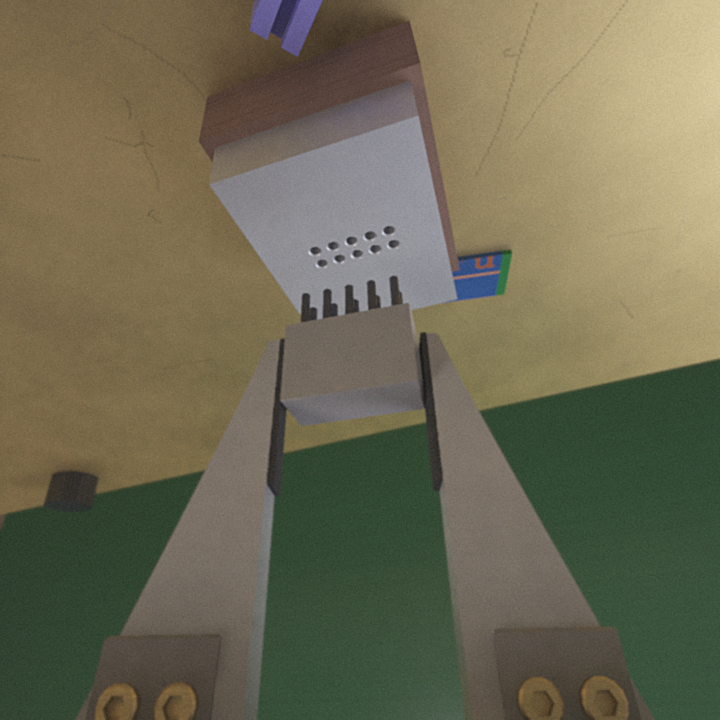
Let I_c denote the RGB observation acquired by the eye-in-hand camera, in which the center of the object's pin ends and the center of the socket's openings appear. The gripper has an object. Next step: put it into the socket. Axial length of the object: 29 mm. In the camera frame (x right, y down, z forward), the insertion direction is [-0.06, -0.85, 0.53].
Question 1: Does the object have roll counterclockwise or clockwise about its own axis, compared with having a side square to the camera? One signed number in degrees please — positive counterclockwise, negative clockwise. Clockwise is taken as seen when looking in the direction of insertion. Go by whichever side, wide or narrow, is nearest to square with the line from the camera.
14.0
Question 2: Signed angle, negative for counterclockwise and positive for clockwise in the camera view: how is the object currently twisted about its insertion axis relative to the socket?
3.1°
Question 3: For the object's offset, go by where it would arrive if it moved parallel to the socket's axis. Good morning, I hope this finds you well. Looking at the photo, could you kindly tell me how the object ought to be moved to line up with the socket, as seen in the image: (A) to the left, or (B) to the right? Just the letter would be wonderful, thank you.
B
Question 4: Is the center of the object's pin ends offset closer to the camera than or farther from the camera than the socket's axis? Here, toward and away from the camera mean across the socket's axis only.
closer
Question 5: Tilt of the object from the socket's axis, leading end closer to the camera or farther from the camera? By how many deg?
farther, 2.6°
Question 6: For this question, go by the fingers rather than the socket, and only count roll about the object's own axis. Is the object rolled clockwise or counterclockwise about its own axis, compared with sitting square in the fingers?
counterclockwise
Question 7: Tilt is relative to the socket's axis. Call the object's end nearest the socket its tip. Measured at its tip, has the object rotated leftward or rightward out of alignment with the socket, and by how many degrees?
Rightward, 1.9°
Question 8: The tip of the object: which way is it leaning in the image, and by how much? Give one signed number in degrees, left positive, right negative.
-1.9°
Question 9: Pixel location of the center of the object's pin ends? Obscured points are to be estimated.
(352, 294)
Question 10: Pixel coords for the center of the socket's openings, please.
(354, 248)
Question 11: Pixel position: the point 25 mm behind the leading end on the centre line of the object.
(354, 388)
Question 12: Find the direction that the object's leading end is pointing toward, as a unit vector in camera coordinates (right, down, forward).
[-0.02, -0.82, 0.57]
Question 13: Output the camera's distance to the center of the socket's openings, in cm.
13.0 cm
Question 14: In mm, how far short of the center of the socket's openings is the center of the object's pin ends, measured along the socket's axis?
21.9 mm
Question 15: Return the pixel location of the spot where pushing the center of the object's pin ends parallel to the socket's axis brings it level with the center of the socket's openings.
(347, 227)
